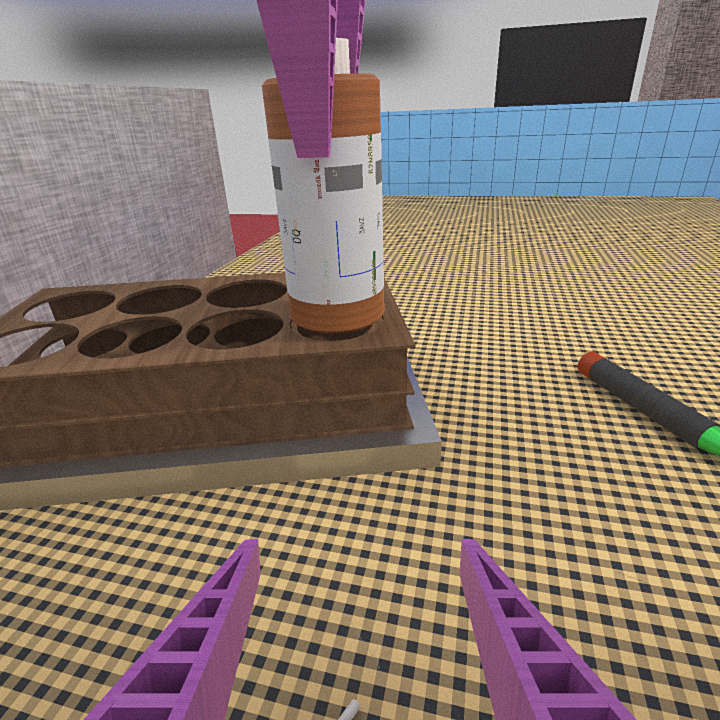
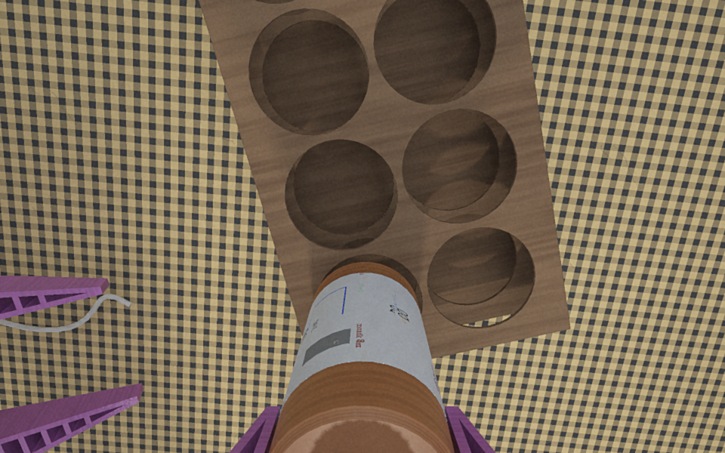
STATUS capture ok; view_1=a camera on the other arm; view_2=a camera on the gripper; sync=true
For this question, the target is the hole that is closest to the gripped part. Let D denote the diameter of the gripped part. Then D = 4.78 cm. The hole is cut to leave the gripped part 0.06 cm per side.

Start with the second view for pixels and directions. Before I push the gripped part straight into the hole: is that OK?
No. Shift the gripped part 2 mm to the right and 1 mm toward the viewer. Then guide it straight in.
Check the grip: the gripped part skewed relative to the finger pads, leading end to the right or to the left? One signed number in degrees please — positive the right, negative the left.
1
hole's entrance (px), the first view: (336, 319)
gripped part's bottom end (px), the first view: (337, 314)
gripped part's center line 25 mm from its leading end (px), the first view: (334, 267)
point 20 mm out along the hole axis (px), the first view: (334, 283)
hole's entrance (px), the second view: (369, 304)
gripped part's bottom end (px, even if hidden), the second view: (365, 310)
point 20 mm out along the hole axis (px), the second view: (370, 324)
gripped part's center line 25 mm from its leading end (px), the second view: (364, 337)
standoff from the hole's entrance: 4 mm
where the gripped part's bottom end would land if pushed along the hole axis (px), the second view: (365, 306)
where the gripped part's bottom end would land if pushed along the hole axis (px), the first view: (338, 321)
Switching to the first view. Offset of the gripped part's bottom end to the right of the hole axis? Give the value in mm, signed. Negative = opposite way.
1
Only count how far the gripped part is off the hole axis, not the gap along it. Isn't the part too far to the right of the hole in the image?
Yes
